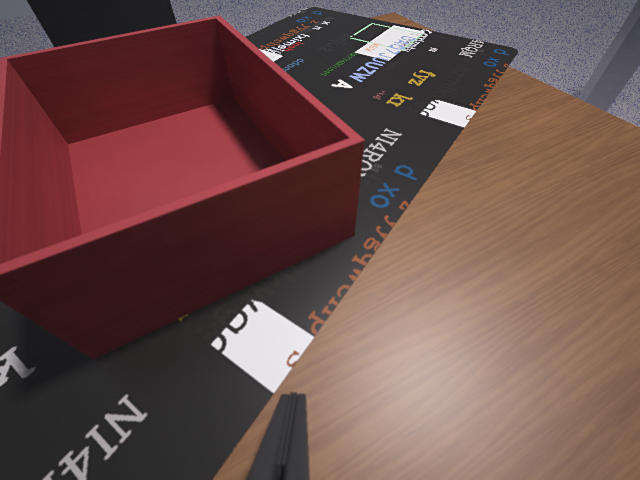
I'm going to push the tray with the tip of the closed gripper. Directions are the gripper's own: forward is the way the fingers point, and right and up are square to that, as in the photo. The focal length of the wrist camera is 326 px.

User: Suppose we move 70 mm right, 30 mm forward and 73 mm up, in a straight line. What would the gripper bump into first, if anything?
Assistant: Nothing

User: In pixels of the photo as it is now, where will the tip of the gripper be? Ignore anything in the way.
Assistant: [464, 190]
